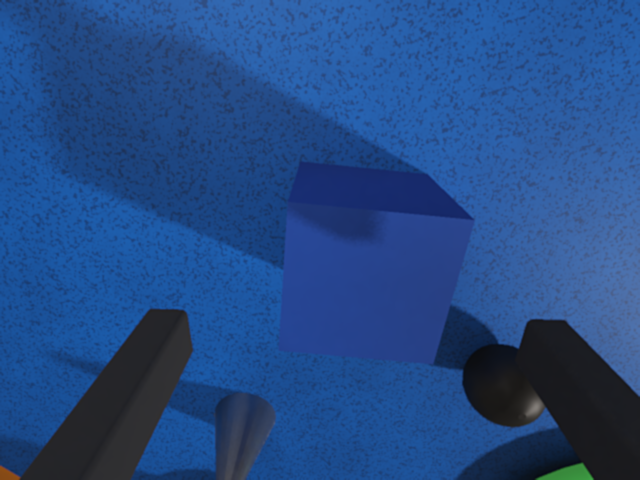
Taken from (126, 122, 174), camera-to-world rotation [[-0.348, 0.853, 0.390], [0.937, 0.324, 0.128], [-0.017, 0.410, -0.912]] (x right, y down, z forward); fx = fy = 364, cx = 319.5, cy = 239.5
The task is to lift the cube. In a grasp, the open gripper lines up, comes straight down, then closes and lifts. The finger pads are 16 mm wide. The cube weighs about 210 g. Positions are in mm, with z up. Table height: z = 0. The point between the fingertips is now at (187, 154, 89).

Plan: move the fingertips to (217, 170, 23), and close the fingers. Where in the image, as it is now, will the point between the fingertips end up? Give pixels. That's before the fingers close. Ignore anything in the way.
(353, 301)

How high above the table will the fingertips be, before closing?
23 mm

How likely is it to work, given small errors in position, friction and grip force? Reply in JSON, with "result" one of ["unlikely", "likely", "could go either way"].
{"result": "likely"}
